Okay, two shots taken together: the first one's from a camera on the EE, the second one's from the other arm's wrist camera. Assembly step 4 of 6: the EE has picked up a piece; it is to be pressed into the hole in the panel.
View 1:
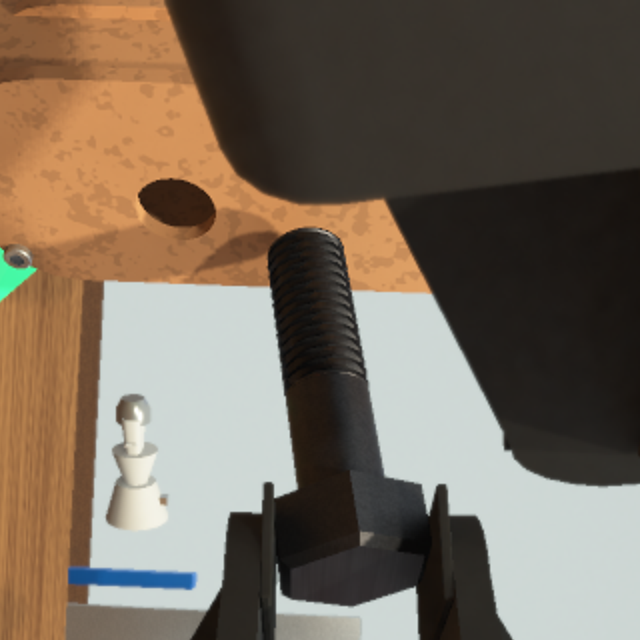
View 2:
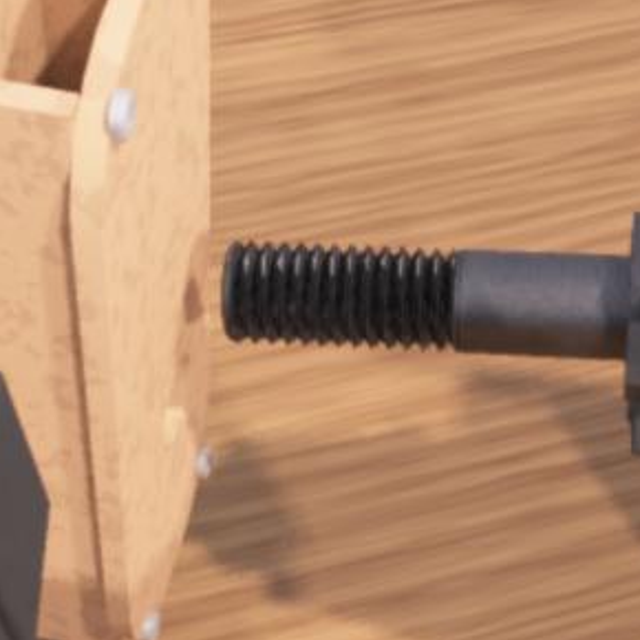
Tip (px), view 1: (304, 252)
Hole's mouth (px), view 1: (175, 210)
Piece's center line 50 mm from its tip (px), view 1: (351, 550)
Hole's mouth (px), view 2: (176, 401)
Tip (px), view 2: (231, 291)
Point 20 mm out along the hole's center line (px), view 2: (335, 432)
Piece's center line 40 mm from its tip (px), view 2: (587, 306)
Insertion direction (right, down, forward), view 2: [-0.98, -0.19, 0.09]
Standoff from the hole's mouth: 6.3 mm
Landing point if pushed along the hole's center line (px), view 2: (178, 280)
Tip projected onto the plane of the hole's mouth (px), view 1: (306, 223)

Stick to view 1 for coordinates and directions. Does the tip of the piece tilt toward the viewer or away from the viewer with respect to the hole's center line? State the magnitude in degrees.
Toward, 1.9°

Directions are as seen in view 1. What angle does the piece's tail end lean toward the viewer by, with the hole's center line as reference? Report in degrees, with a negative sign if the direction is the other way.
-1.9

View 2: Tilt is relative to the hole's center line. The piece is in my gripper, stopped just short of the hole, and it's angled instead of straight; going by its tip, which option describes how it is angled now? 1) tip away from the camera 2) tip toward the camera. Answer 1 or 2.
1

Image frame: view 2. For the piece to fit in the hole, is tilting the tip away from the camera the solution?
No
